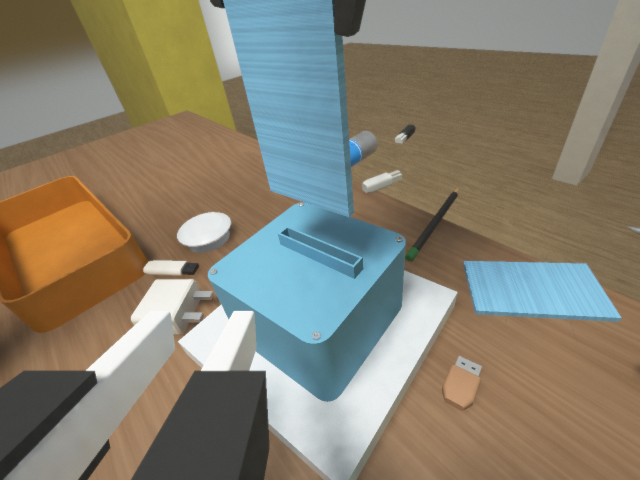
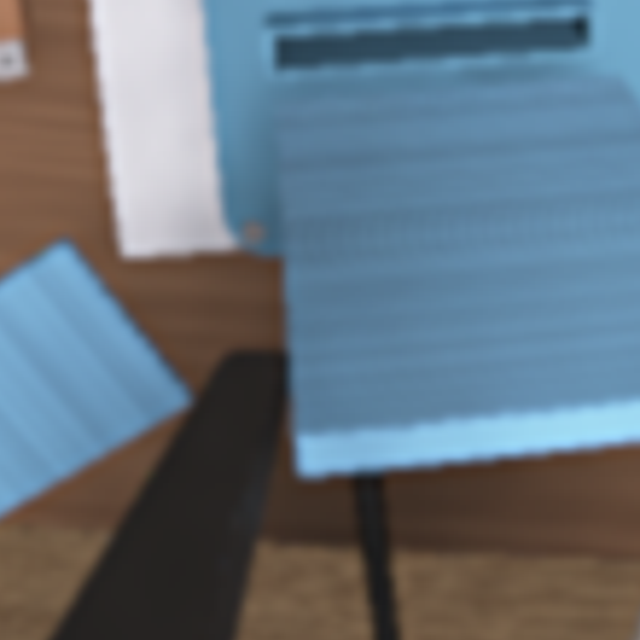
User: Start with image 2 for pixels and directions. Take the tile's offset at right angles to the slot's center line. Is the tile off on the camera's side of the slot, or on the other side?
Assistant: the camera's side
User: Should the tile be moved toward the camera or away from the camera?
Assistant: away from the camera
